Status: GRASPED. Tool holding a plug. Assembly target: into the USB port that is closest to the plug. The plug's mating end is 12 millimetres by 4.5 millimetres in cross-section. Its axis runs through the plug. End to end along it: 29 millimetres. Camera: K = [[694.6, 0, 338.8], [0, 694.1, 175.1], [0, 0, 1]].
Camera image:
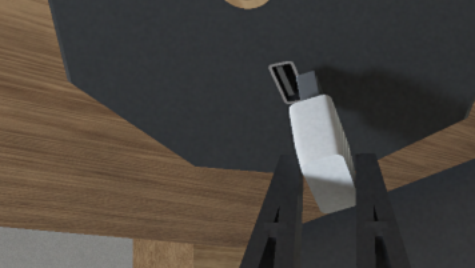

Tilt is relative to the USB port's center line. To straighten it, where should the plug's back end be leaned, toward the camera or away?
It should be leaned away from the camera.
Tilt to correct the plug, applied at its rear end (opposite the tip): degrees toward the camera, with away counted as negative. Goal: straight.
-4°
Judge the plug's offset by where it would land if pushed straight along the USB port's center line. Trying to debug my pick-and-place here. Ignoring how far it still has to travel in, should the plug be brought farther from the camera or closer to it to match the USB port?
Farther
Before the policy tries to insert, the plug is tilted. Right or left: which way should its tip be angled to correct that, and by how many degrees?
Right, 9 degrees
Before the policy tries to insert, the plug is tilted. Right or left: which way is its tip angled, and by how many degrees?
Left, 9 degrees
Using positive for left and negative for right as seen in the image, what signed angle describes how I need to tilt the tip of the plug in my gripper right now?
-9°
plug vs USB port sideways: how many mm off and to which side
5.6 mm, right
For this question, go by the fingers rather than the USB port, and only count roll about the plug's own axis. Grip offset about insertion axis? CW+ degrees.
-13°
